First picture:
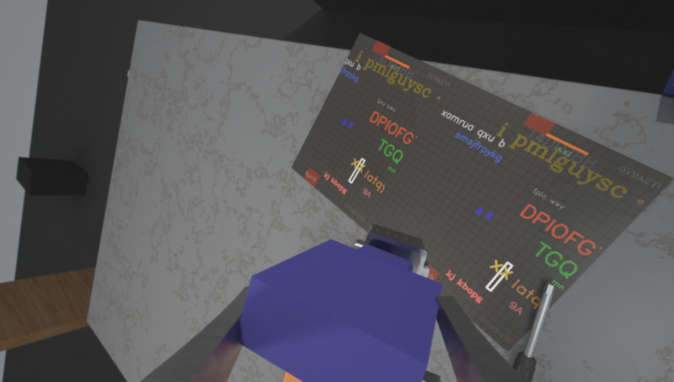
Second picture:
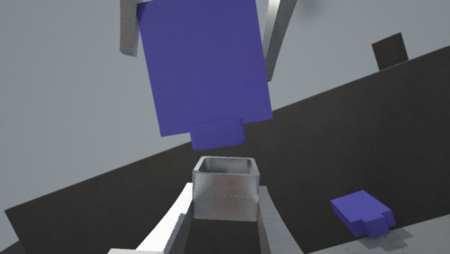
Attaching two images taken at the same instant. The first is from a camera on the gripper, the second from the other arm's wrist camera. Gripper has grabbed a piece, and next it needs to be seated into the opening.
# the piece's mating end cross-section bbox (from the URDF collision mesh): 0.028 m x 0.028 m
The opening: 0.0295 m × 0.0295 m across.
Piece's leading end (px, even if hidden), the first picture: [380, 276]
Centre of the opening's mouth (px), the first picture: [388, 269]
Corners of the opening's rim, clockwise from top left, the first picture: [370, 237], [422, 253], [406, 302], [356, 284]
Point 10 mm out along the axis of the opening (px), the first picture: [388, 276]
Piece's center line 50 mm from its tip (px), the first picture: [349, 315]
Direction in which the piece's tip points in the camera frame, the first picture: [0.37, -0.04, 0.93]
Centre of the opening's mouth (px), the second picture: [226, 164]
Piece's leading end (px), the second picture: [220, 142]
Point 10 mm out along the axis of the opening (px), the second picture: [227, 147]
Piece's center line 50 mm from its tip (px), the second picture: [205, 54]
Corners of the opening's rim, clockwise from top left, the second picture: [204, 157], [250, 158], [255, 174], [196, 171]
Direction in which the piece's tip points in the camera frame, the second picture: [0.17, 0.98, 0.09]
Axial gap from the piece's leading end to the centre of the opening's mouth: 1.3 cm
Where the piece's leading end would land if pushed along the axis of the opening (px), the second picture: [220, 164]
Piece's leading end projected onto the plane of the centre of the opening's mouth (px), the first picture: [382, 268]

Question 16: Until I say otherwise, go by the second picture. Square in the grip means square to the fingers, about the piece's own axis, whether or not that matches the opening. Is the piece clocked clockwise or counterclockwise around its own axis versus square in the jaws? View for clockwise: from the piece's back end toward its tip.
Clockwise

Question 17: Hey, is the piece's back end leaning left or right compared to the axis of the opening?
Left

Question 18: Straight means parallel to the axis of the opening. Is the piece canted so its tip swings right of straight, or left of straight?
Right

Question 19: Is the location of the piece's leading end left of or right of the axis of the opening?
Left

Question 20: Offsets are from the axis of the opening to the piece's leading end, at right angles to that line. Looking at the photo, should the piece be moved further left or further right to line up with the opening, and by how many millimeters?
Further right, 4 mm

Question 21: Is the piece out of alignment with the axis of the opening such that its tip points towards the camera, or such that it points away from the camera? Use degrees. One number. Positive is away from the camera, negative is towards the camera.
-1

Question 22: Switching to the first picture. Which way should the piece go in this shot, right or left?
It should go right.

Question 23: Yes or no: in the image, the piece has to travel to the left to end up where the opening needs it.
No

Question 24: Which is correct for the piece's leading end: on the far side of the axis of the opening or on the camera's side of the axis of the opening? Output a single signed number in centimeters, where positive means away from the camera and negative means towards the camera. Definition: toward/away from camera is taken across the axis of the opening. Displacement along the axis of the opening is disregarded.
0.0
